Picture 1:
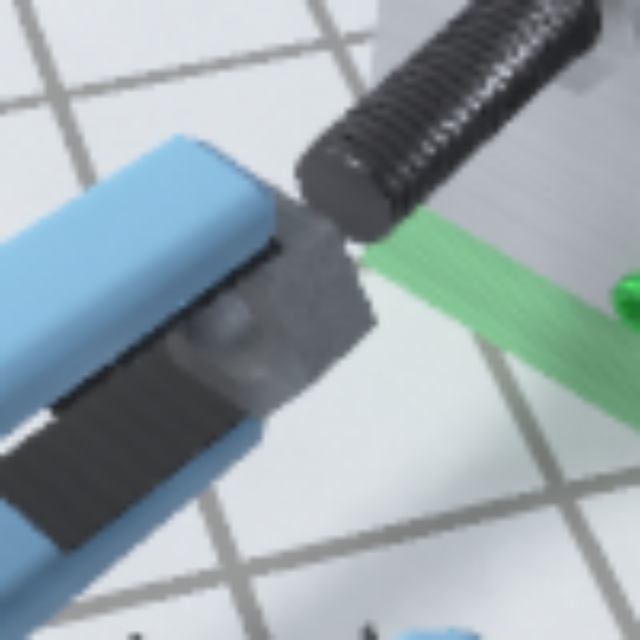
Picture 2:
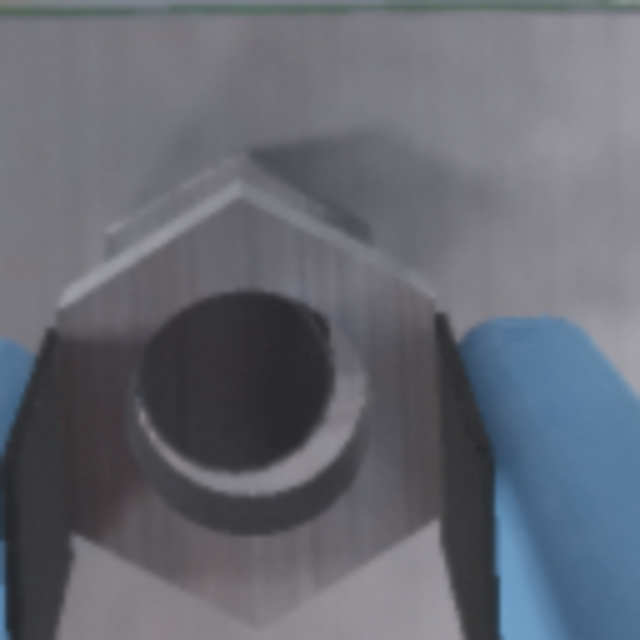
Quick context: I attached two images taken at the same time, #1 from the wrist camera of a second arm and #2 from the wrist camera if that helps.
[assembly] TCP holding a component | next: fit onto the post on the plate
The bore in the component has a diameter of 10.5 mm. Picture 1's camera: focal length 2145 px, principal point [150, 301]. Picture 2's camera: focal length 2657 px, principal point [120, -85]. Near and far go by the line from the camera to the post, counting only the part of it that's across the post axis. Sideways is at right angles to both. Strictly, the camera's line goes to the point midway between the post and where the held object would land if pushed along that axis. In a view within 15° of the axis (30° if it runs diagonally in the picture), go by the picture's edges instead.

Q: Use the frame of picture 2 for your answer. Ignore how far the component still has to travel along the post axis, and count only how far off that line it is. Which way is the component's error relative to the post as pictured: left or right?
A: Right

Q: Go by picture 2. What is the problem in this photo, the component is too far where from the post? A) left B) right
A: B

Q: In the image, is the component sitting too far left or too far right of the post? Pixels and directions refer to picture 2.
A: Right

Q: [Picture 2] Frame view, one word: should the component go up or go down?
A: down
